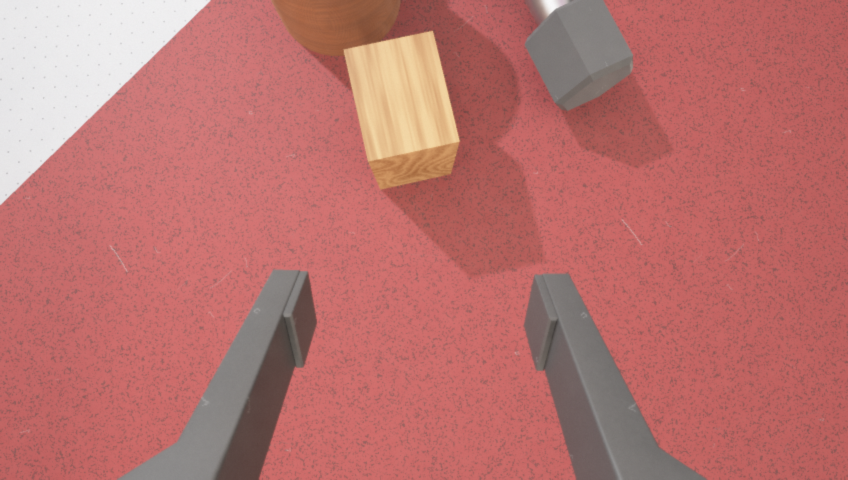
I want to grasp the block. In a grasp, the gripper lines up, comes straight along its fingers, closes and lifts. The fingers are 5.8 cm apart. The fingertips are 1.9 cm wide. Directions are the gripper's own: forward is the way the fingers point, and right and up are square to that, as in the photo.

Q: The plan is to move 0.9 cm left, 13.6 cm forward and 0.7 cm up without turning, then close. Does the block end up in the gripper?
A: Yes

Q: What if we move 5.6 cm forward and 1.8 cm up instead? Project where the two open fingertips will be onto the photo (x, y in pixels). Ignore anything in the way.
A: (341, 154) and (504, 156)

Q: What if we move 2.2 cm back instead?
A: (291, 362) and (548, 366)

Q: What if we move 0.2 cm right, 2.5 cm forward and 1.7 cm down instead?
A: (341, 284) and (509, 287)
